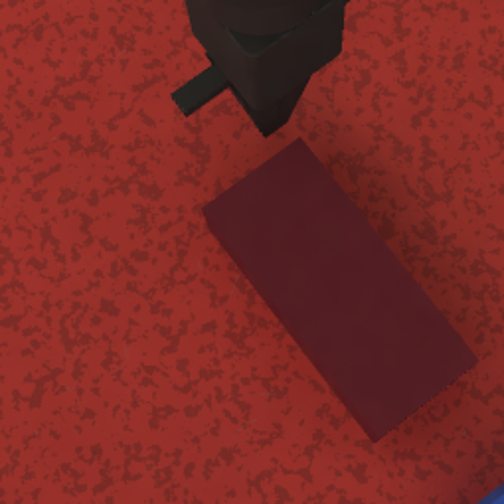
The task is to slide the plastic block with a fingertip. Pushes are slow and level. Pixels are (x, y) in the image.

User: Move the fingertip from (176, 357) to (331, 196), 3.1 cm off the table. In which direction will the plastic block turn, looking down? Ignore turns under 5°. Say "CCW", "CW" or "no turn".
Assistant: CW
